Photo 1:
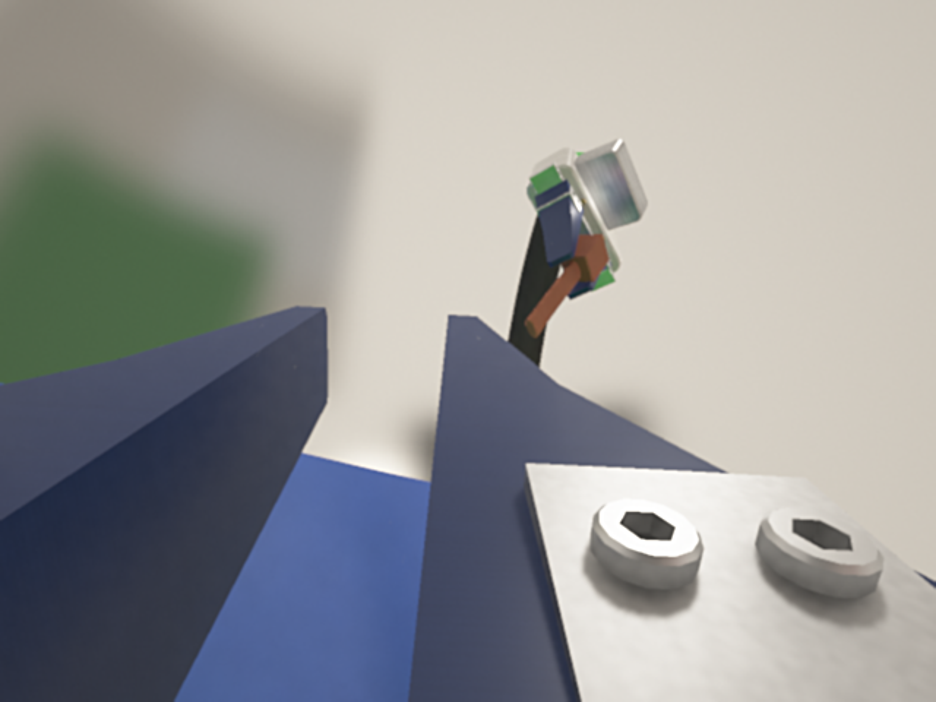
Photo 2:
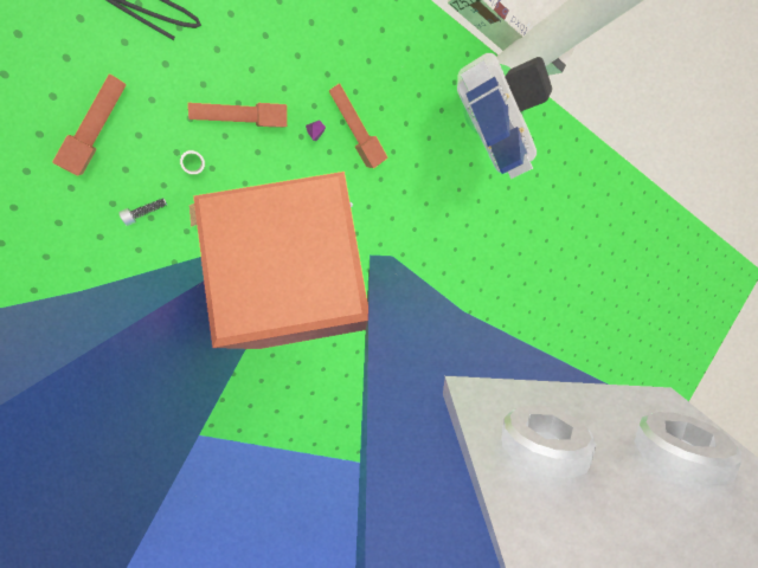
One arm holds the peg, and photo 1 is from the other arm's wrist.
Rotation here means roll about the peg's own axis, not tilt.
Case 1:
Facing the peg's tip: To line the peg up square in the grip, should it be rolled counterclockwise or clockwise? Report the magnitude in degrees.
counterclockwise, 13°
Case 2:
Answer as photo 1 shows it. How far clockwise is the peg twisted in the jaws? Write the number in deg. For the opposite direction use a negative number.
13
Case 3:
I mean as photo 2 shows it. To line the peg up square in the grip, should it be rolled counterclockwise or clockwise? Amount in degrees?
clockwise, 13°
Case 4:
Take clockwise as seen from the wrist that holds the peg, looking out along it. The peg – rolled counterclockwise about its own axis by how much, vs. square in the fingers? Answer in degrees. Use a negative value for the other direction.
13
